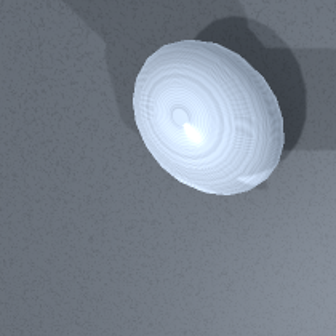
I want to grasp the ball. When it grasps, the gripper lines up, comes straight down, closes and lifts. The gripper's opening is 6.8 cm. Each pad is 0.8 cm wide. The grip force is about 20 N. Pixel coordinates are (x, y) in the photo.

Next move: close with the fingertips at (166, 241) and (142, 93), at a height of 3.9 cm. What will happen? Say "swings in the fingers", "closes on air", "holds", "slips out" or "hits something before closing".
hits something before closing
